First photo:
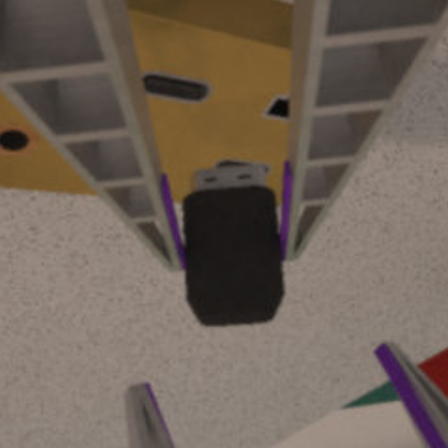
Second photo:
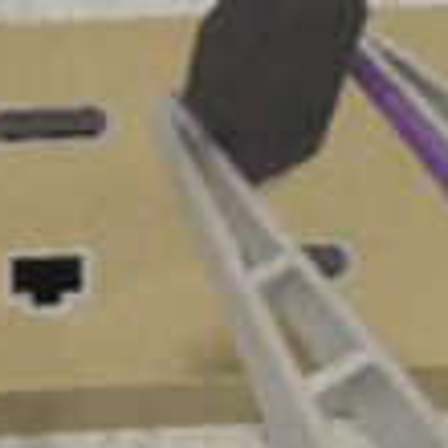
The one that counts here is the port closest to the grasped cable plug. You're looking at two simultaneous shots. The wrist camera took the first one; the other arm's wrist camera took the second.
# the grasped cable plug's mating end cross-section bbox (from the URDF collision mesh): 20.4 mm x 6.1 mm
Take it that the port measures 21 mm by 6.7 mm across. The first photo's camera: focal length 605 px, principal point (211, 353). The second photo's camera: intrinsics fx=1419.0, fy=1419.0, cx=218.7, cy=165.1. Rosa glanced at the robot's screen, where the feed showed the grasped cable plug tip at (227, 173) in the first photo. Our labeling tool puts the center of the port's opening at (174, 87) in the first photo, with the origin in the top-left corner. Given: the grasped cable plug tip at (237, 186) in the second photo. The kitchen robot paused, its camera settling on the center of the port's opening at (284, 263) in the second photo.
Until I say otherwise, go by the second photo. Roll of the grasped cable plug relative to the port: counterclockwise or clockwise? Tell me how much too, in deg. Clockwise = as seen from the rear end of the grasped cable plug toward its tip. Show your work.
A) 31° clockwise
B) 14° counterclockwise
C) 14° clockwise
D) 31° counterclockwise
Across its tip, its midline runs from (225, 170) to (249, 201)
Matched to the port, that would run from (235, 168) to (238, 203)
So it's rolled about 31° counterclockwise
Answer: D
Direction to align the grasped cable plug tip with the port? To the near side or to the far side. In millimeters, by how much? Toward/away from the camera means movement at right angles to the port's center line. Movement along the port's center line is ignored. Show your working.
The second photo: tip at (237, 186), port at (284, 263)
The first photo: tip at (227, 173), port at (174, 87)
Let g be the gap along the axis, d the offset away from the second photo's camera, and s the offset to the right in the second photo
s ≈ -8.0 mm
In the second photo it looks 10.6 mm out along the axis: 0.46 g + 0.89 d + 0.03 s = 10.6
In the first photo it looks 23.6 mm out along the axis: 0.74 g + 0.51 d - 0.44 s = 23.6
Solving: g = 29.1 mm, d = -2.9 mm
Answer: 2.9 mm to the far side
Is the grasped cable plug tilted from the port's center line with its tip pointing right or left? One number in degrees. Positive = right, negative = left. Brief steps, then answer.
Tip at (237, 186)
30 mm back along its center line: (275, 52)
If it were straight, that would be at (241, 66)
The difference has a component of 33.1 px right
At about 7.78 px/mm, that's 33.1 / 7.78 = 4.3 mm
Its rear end leans asin(4.3 / 30) = 8° that way, so its tip points left
Answer: -8
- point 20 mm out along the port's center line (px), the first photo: (189, 146)
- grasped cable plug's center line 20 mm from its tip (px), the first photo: (231, 239)
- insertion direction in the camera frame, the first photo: [-0.22, -0.92, 0.32]
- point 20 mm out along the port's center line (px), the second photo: (290, 203)
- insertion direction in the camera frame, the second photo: [-0.01, 0.52, 0.85]
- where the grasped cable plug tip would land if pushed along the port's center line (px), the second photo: (234, 276)
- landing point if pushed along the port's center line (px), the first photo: (203, 87)
